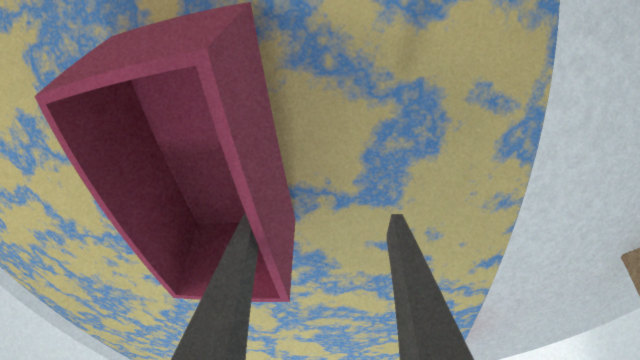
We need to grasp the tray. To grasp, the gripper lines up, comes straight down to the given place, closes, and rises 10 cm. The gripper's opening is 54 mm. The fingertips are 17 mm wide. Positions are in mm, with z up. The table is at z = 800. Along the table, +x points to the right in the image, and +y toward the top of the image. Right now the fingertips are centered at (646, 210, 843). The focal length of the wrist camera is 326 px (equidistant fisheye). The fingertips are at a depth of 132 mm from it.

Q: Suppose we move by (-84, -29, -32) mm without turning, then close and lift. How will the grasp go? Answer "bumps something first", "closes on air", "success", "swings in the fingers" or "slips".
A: success
